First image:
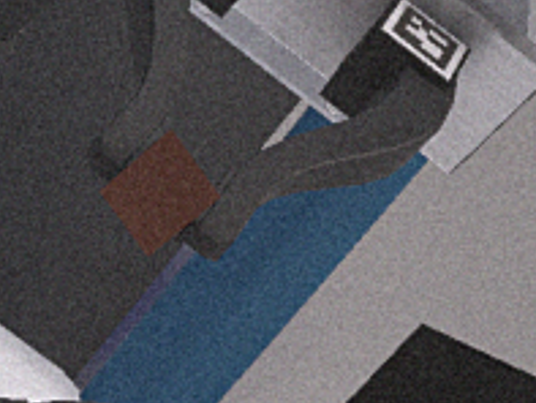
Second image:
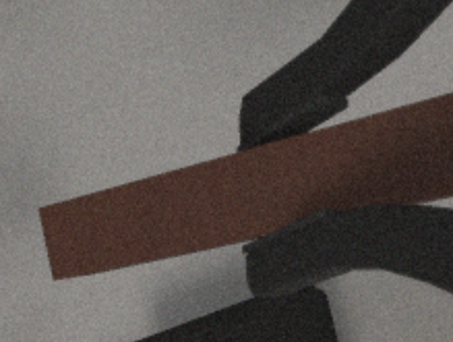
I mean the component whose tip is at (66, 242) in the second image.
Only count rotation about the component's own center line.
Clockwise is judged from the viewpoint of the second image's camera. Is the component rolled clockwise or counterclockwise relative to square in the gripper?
counterclockwise
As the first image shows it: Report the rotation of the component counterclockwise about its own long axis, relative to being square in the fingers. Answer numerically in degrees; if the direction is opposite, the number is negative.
-14
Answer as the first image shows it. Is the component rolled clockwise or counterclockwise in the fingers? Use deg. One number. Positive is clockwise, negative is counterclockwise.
14
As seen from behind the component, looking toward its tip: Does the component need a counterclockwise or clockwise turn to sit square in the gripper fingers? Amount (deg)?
14° clockwise
